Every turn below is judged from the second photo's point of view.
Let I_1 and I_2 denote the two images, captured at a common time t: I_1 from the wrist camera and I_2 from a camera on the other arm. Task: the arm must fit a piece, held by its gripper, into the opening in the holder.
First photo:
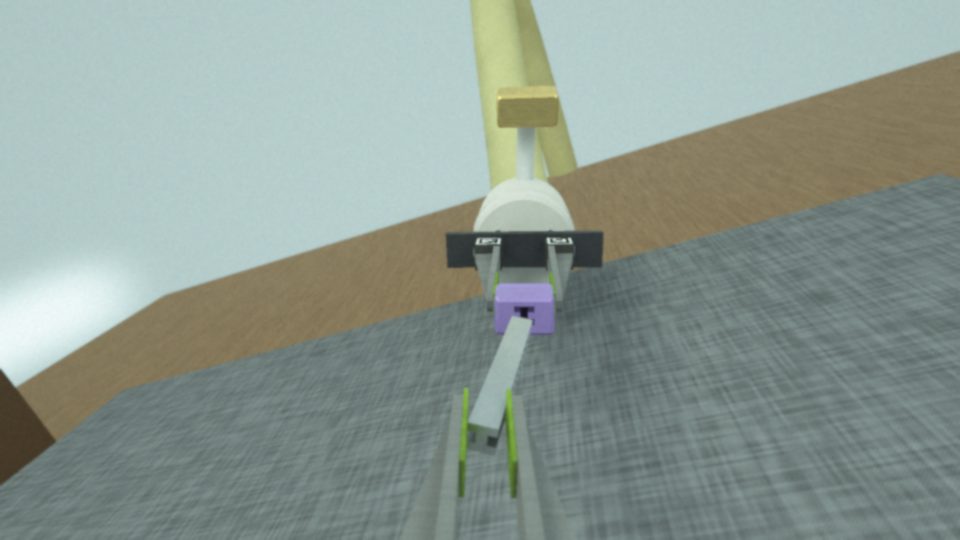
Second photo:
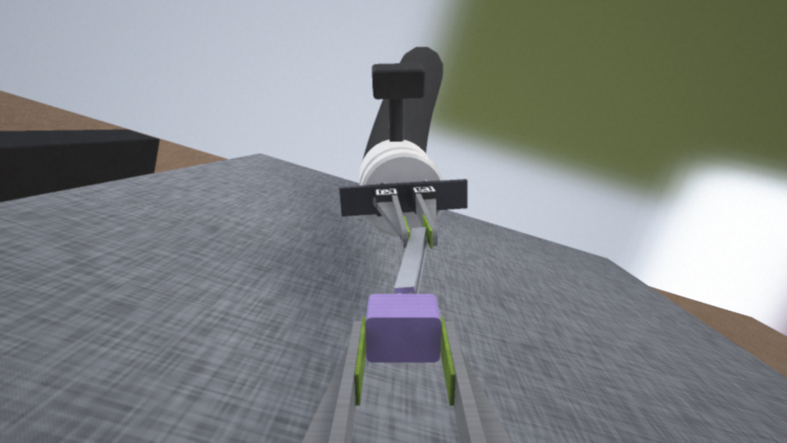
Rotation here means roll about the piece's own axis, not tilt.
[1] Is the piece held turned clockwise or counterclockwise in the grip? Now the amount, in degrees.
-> Counterclockwise, 6°
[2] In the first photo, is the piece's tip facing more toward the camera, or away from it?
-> Away
